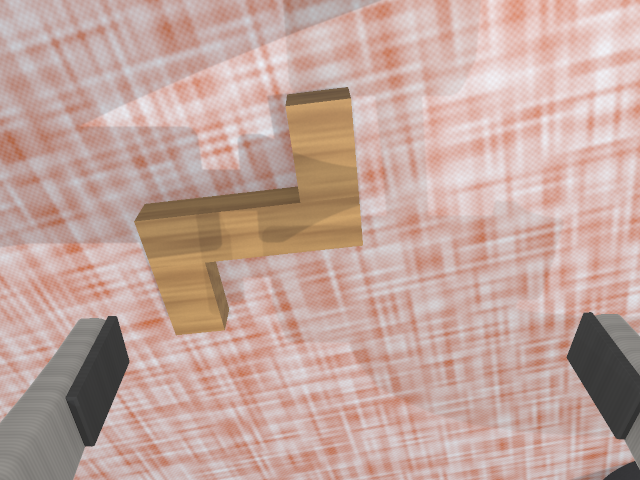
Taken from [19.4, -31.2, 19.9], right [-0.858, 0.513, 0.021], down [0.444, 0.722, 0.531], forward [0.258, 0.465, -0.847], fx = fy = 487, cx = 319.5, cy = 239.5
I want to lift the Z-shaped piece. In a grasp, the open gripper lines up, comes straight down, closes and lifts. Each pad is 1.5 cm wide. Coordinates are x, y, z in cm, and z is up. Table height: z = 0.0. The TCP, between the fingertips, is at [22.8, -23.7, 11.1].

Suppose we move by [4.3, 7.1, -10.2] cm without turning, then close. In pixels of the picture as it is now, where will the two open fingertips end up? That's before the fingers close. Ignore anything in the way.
[221, 319] and [435, 317]

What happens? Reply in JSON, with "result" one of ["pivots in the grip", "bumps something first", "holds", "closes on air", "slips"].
{"result": "bumps something first"}

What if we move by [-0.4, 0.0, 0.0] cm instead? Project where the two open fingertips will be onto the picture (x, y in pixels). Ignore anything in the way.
[137, 331] and [590, 328]

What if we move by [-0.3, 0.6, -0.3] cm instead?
[153, 340] and [584, 337]
